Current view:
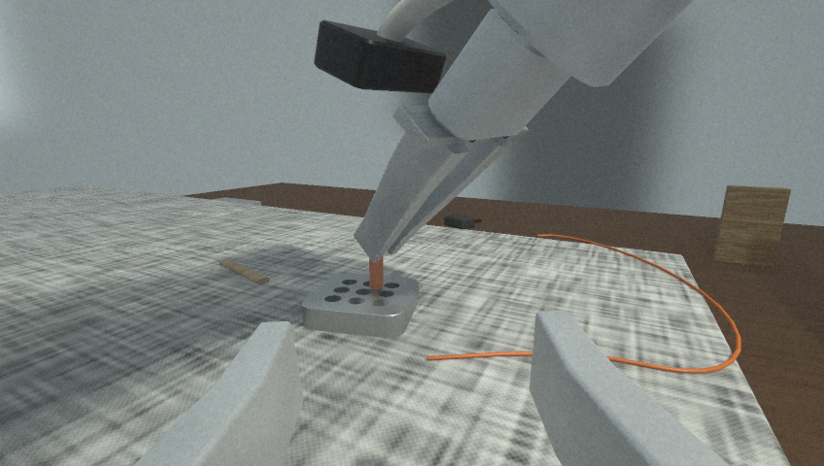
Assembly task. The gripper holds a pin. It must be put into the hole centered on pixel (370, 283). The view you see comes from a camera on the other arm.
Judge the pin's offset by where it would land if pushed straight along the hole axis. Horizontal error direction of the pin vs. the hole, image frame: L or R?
R

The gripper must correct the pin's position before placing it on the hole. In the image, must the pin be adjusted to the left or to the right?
To the left

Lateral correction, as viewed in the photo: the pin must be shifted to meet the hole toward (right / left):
Left

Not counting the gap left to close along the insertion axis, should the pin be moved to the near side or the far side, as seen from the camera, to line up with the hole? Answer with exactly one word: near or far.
far

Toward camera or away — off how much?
9.2 mm toward the camera.
